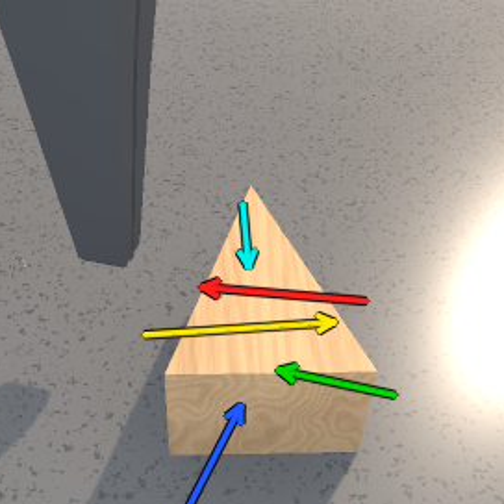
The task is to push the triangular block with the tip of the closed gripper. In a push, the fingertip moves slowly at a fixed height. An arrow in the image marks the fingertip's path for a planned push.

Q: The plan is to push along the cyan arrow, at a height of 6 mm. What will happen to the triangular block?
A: It slides along with almost no turn.
